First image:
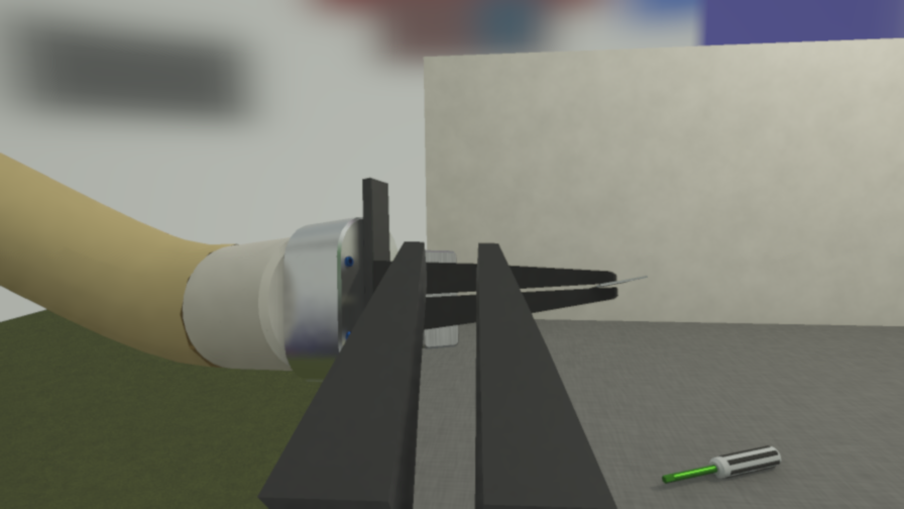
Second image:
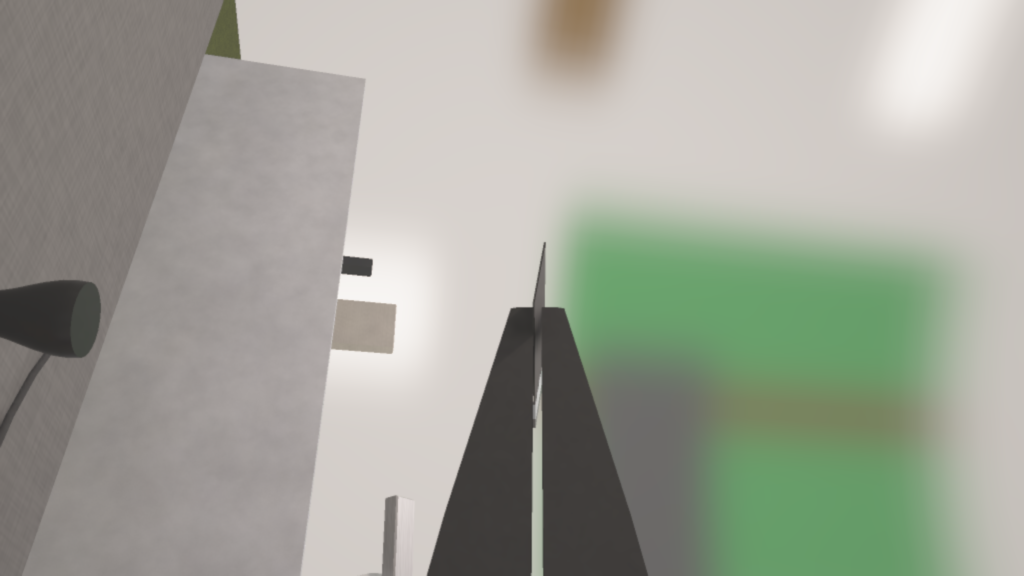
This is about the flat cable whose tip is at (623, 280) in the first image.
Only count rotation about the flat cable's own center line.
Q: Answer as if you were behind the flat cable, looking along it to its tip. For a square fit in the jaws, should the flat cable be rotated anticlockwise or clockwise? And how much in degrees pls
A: Anticlockwise, 8.0 degrees

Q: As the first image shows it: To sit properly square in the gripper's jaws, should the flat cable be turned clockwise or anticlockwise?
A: Clockwise
